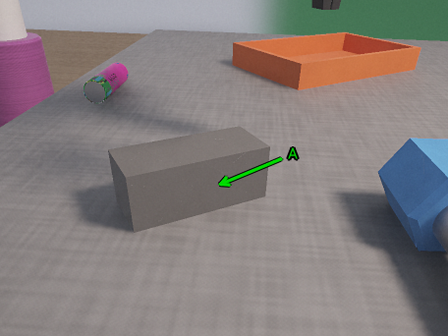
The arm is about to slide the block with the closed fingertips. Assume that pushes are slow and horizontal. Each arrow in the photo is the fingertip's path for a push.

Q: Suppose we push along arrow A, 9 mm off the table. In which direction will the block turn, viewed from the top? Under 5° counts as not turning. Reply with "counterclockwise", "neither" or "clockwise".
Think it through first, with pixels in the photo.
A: The push goes from (280, 159) to (220, 184).
In the photo, it goes mostly left.
The center of mass is at (191, 174). Projected to the push's height, it's at (192, 184).
The push's line passes below the center of mass.
Pushing left, below the center of mass, turns it clockwise.
Answer: clockwise
